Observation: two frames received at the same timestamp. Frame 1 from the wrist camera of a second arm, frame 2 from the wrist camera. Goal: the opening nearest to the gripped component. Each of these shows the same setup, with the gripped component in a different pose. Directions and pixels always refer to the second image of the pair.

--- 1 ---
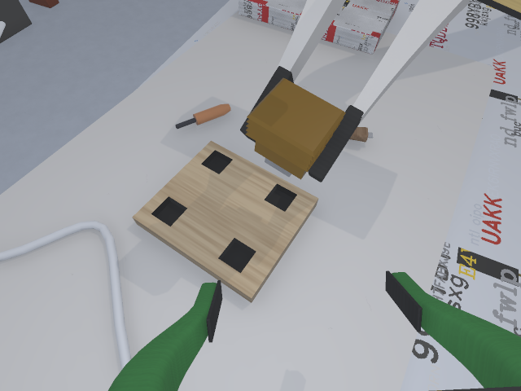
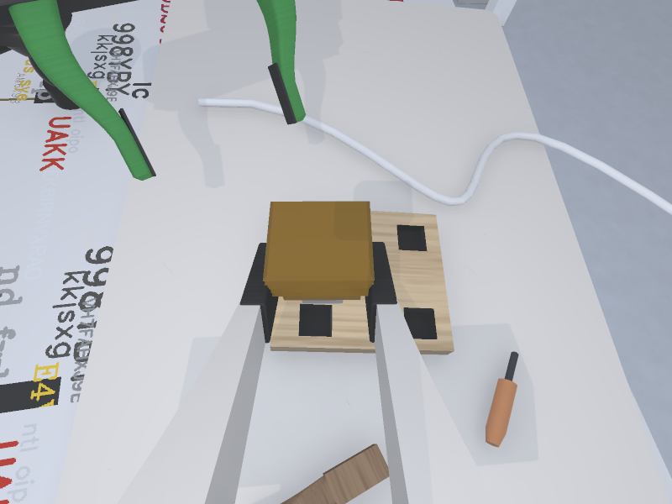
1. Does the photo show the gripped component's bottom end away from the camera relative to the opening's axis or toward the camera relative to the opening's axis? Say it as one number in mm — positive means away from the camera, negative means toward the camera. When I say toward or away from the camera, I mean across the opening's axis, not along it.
2.7
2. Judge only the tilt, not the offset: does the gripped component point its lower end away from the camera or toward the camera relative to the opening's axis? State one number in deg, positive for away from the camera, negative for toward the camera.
-2.1
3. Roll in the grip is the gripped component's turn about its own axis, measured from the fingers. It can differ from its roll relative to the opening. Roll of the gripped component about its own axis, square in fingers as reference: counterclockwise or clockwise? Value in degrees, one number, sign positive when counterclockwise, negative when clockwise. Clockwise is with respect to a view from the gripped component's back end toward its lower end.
0.0
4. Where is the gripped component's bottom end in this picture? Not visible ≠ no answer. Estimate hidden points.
(322, 285)
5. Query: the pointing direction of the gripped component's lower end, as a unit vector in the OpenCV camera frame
[0.00, 0.50, 0.87]

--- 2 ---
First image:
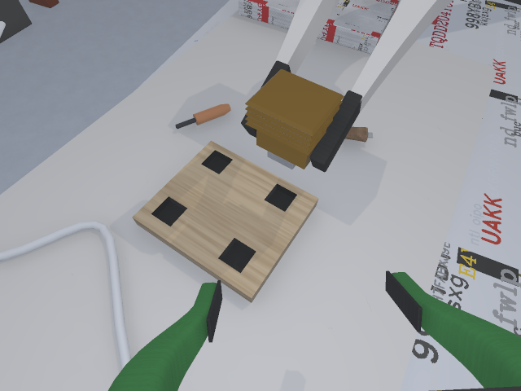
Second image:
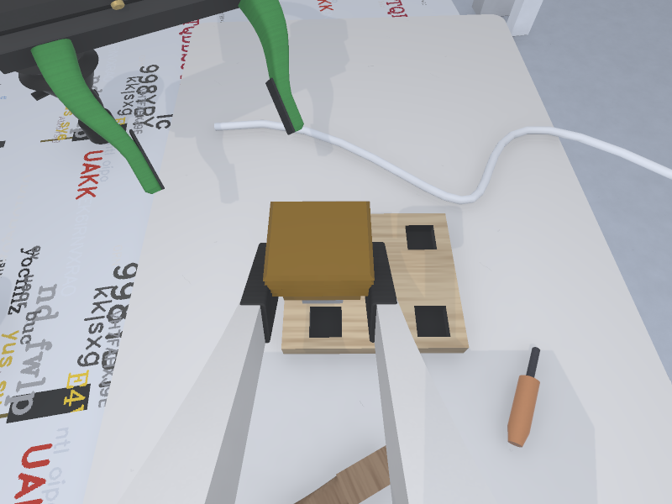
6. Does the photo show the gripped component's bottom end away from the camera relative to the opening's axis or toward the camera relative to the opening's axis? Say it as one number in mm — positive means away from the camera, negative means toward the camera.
0.0
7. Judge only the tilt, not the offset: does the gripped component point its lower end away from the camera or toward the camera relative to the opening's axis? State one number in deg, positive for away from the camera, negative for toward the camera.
0.0
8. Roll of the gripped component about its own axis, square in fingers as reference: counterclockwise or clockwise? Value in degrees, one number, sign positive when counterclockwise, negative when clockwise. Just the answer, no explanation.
0.0
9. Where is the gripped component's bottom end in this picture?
(322, 285)
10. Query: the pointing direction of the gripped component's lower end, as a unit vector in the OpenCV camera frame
[0.00, 0.50, 0.87]

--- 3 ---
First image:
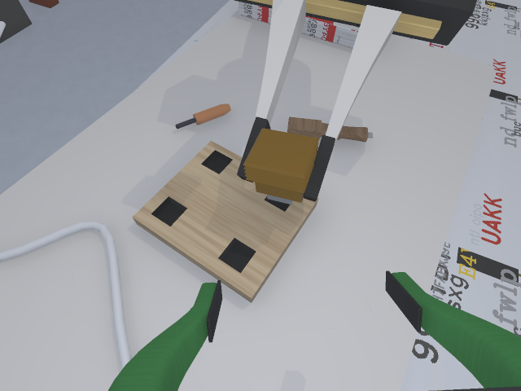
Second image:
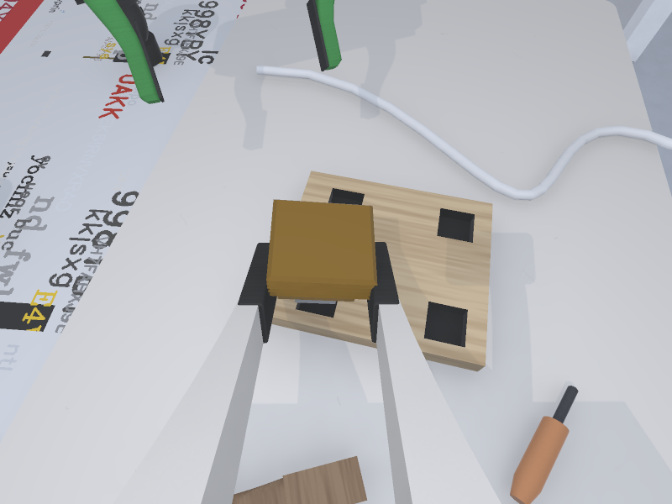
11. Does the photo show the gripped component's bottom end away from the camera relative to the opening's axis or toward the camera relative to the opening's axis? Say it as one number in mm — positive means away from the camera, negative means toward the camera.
1.4
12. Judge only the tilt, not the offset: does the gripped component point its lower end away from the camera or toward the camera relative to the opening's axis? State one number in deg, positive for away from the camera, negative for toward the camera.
2.0
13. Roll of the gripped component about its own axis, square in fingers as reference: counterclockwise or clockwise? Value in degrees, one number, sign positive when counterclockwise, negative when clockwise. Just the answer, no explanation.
-0.1
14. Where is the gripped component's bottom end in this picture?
(315, 285)
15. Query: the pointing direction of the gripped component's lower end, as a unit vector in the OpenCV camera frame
[-0.12, 0.47, 0.87]
